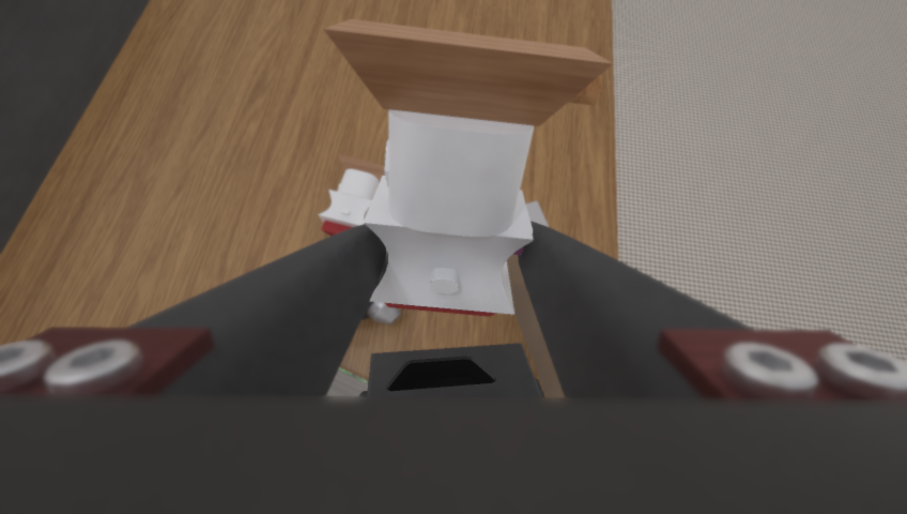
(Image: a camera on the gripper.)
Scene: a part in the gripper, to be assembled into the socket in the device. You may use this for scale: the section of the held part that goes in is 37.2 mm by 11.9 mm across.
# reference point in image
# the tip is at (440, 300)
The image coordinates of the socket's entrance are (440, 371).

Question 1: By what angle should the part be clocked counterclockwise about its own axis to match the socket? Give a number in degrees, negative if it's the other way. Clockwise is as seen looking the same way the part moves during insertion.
7
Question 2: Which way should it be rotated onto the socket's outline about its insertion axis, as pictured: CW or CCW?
CCW
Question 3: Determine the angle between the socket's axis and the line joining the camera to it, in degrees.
43°
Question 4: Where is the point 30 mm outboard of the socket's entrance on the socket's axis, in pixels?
(440, 307)
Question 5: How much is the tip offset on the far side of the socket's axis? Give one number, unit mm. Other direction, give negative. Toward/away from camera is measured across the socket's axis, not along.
6.1
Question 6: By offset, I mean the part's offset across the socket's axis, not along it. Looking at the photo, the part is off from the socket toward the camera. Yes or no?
No
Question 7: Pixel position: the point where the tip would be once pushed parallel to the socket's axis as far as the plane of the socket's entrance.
(440, 359)
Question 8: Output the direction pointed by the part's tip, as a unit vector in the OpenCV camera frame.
[-0.10, 0.80, 0.59]
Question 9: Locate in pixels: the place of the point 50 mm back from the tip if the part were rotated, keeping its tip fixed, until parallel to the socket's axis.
(440, 155)
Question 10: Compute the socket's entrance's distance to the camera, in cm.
14.6 cm
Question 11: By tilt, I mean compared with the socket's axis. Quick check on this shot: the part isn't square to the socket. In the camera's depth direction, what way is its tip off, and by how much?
Away from the camera, 6°
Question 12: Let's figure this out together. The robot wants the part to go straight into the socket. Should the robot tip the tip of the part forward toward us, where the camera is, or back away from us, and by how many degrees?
Forward toward us, 6 degrees.
